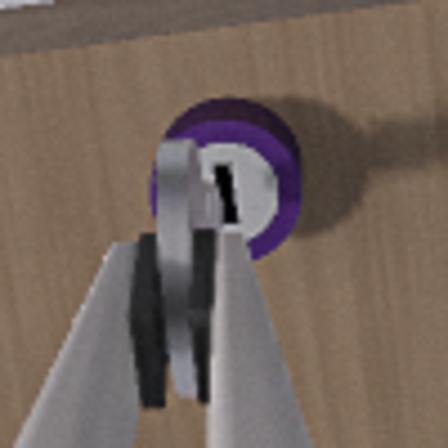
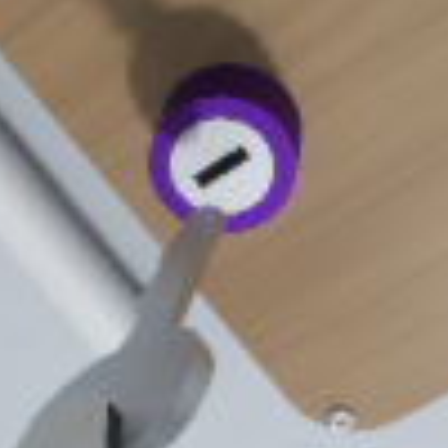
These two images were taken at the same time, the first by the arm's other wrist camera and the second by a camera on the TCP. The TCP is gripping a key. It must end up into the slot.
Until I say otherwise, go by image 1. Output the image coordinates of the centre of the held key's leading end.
(212, 198)

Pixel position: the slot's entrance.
(225, 193)

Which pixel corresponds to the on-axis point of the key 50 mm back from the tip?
(185, 271)

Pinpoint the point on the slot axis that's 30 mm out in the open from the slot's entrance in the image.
(215, 265)

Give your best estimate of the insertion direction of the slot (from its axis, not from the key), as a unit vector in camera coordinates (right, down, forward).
[0.07, -0.31, 0.95]

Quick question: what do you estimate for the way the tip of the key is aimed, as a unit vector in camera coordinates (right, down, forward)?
[0.07, -0.17, 0.98]

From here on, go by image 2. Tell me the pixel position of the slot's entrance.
(221, 167)

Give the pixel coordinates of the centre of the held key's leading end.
(203, 214)

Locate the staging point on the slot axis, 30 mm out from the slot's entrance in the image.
(197, 267)

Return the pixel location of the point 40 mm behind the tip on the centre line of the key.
(125, 382)

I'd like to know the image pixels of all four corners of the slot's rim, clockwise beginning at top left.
(191, 176), (241, 143), (252, 157), (202, 189)

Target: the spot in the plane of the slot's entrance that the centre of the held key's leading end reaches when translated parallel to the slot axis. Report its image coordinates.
(211, 182)

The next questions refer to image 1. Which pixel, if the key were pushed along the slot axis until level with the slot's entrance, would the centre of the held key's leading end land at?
(215, 176)

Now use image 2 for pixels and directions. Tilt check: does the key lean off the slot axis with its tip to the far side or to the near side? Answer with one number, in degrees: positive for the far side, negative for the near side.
-6

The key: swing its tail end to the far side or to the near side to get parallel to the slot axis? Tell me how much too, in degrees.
Near side, 6°

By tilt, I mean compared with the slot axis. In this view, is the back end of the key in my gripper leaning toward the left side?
Yes

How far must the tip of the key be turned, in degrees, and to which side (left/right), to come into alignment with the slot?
6 degrees, left

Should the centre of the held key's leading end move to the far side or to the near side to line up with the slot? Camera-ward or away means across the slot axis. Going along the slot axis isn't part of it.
Near side

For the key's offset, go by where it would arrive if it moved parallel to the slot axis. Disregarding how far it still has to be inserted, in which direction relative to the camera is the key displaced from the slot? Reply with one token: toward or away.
away

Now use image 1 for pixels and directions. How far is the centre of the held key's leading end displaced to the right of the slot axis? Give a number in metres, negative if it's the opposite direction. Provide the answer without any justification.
-0.0017

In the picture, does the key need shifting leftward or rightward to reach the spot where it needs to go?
It needs shifting rightward.
